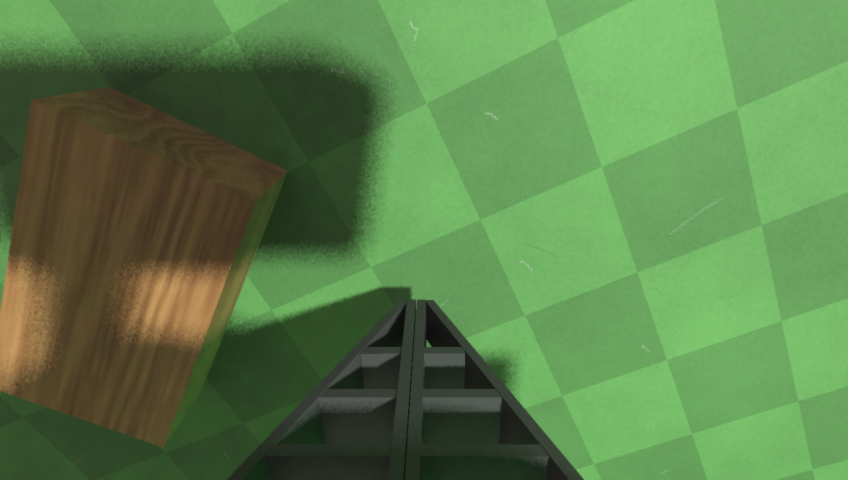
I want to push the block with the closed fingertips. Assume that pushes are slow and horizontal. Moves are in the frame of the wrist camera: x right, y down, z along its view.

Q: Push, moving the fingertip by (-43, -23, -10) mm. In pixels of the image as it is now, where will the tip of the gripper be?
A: (193, 206)

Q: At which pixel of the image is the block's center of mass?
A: (138, 279)

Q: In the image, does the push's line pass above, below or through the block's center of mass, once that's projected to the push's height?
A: Above it

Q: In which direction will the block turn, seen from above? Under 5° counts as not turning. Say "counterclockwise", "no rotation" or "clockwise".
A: counterclockwise
